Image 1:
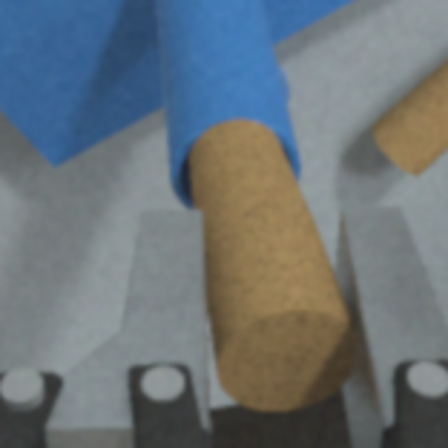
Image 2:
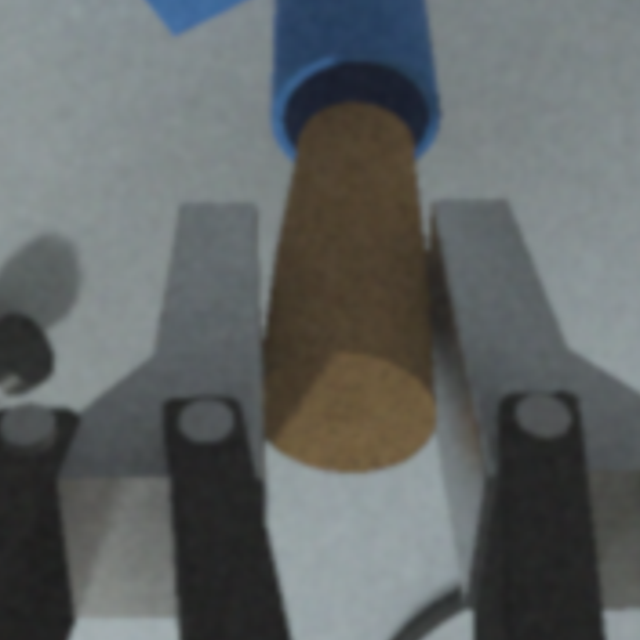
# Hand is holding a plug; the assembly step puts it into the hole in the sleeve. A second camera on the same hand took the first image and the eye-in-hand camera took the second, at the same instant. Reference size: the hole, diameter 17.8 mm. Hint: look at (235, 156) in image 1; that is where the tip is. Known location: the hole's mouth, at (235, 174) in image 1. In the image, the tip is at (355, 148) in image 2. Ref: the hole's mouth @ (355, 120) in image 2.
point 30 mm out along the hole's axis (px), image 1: (258, 315)
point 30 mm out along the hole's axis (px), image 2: (364, 297)
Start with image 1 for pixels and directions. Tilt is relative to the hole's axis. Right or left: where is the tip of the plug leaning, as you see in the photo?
left
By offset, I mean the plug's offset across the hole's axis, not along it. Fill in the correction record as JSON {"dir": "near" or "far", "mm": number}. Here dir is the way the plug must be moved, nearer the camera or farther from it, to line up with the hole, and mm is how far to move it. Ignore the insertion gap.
{"dir": "far", "mm": 4.0}
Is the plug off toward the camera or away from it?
toward
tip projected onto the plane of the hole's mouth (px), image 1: (235, 154)
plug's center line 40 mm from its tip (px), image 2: (344, 403)
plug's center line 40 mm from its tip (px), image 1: (286, 352)
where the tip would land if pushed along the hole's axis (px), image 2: (355, 145)
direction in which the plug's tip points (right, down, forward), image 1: [-0.13, -0.57, 0.82]
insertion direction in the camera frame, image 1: [-0.07, -0.57, 0.82]
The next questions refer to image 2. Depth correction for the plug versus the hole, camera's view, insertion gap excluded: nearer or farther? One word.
nearer
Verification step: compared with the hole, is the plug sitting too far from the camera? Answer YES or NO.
YES
